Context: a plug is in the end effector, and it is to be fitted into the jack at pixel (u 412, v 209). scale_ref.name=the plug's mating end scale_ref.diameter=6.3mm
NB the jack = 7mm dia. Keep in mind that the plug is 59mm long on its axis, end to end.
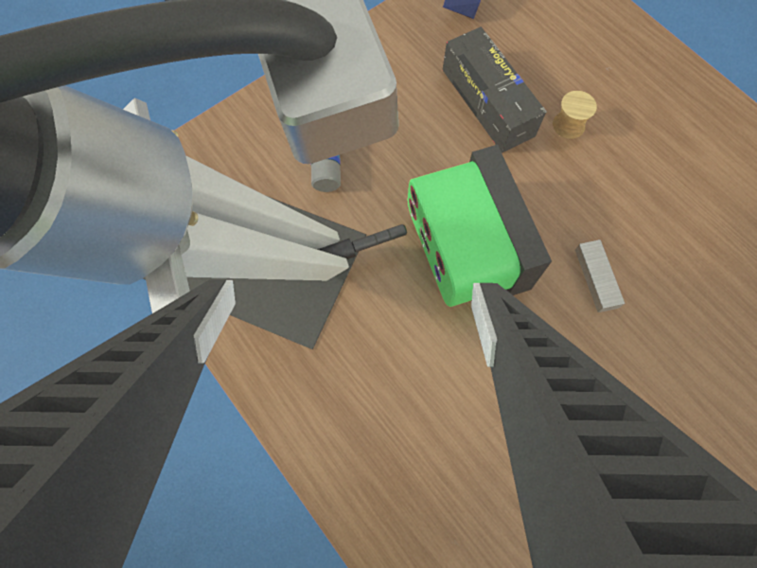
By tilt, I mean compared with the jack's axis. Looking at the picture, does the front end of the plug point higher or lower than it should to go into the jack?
higher
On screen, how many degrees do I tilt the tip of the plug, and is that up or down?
2°, down
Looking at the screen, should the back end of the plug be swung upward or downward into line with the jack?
upward
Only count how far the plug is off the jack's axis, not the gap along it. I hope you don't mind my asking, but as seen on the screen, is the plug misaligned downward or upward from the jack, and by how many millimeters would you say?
Downward, 9 mm
